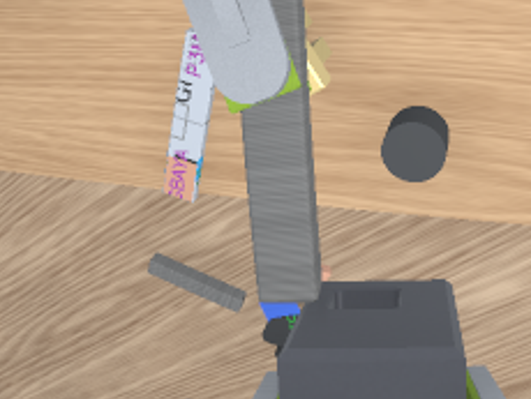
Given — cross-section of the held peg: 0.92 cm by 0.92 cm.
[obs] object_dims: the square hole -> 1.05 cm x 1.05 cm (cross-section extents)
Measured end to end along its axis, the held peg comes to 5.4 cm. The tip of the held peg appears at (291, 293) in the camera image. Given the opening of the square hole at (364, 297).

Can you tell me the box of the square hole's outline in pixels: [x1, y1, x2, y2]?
[327, 287, 399, 308]

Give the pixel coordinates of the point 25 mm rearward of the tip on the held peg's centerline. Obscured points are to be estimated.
(278, 136)

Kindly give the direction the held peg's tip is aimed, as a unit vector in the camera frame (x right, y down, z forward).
[0.05, 0.98, 0.20]

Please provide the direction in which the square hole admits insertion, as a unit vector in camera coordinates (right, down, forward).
[0.03, 0.99, 0.11]

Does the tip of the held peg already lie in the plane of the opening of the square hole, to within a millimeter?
Yes

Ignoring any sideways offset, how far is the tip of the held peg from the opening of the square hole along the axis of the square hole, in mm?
0.6 mm

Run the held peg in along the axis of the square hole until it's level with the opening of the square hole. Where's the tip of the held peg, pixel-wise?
(291, 296)

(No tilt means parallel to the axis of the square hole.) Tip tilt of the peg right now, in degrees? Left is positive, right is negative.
-2°

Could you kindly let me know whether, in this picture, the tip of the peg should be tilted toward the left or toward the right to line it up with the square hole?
The tip should be tilted toward the left.

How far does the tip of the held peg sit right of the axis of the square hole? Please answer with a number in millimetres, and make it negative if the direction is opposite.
-11.4

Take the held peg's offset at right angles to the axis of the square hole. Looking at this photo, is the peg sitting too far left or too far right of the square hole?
It's sitting too far left.

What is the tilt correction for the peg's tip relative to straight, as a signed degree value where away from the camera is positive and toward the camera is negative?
-5°

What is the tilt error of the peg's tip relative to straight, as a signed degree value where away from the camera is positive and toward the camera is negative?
+5°

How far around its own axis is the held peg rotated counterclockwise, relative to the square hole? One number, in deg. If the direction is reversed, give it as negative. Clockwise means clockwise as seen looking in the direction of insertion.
2

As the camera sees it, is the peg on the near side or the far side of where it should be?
the far side

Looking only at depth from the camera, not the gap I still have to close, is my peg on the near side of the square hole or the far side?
It's on the far side.

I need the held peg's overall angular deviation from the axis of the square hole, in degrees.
6°
